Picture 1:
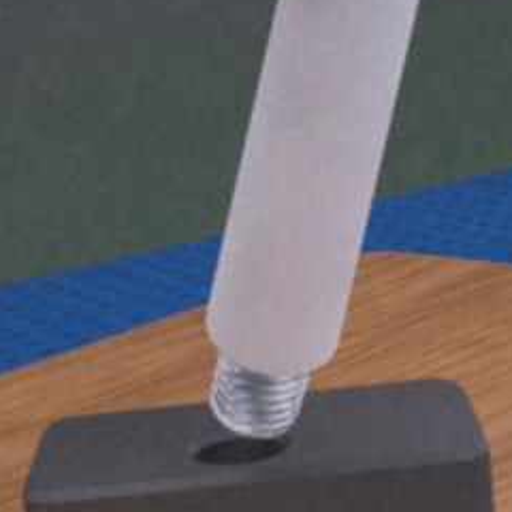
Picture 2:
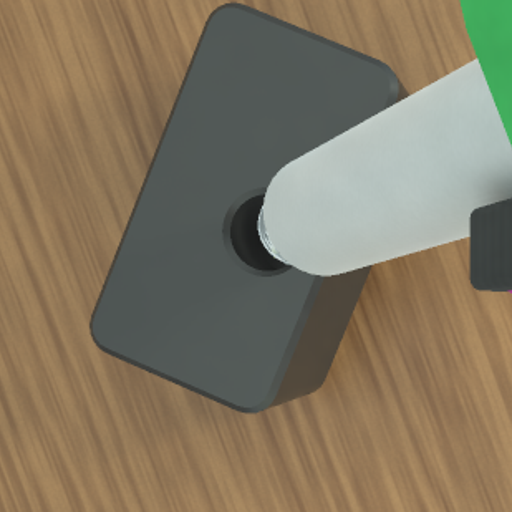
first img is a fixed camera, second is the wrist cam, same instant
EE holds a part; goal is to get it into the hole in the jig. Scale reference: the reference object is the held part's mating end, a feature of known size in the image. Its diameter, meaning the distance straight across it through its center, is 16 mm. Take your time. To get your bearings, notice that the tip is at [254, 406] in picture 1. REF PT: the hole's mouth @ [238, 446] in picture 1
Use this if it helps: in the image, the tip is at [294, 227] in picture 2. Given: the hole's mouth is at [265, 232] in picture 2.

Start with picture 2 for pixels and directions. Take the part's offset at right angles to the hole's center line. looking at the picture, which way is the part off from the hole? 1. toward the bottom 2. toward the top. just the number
2
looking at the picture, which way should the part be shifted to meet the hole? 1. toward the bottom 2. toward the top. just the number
1
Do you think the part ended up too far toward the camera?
Yes
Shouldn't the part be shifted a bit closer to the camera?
No
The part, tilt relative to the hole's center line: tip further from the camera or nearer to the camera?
further
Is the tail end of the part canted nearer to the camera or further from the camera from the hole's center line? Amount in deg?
31° nearer
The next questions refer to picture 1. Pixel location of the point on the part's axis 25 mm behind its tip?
[277, 305]
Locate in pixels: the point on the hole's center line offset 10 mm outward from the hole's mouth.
[232, 394]
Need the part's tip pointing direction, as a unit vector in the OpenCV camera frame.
[-0.11, 0.72, 0.68]
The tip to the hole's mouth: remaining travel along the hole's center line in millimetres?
9.9 mm
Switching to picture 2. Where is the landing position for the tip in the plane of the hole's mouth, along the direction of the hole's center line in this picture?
[308, 231]
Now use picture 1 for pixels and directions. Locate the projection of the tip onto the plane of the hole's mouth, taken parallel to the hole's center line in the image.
[260, 460]
